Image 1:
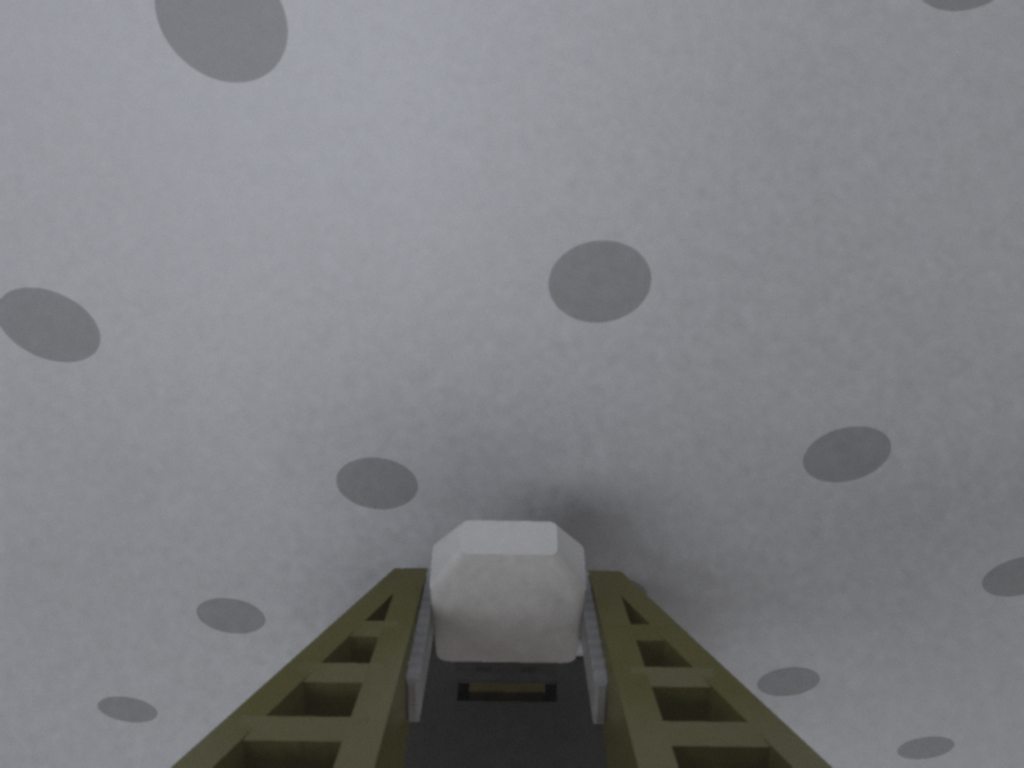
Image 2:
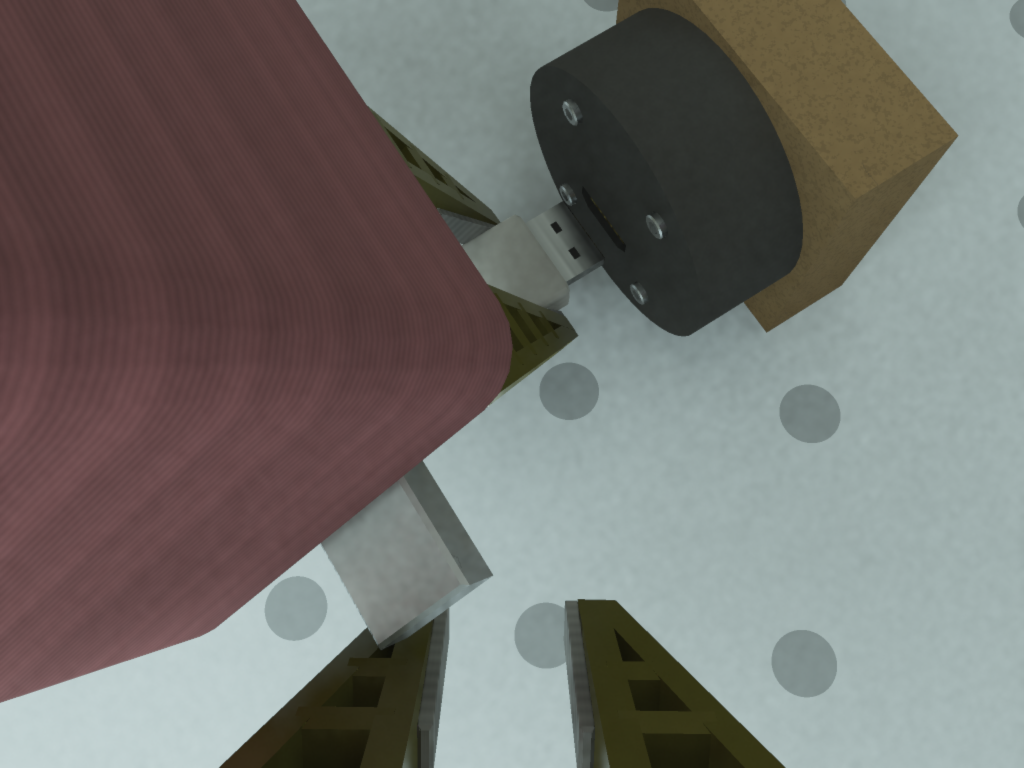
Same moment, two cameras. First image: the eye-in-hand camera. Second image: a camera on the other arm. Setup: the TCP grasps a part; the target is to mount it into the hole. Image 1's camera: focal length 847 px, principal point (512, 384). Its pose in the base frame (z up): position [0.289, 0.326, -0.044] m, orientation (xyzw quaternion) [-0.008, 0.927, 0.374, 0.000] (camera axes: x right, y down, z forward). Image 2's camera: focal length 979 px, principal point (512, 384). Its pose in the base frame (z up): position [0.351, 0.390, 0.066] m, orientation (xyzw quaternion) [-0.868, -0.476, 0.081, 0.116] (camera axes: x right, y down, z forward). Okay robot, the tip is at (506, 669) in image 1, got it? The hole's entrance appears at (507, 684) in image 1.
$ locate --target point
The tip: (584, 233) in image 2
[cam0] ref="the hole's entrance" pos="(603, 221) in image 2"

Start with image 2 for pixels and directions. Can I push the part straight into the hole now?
Yes. It's lined up and straight, so push it straight in.
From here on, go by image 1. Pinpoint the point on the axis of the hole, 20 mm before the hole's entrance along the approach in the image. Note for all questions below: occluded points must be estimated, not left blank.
(508, 612)
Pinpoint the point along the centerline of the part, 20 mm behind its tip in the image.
(507, 592)
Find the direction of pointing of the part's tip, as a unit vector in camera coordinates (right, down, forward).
[-0.01, 0.72, 0.69]
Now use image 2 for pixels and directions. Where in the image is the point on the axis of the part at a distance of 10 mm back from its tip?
(539, 260)
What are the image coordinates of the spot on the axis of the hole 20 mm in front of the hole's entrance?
(513, 274)
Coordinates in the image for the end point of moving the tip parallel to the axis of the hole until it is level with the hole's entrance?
(603, 222)
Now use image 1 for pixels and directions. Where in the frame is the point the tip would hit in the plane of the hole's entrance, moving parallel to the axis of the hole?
(505, 684)
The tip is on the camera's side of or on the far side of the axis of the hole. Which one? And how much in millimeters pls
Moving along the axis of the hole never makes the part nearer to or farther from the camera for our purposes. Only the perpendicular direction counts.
0 mm
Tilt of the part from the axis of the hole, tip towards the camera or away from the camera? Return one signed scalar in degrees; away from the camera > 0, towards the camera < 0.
0
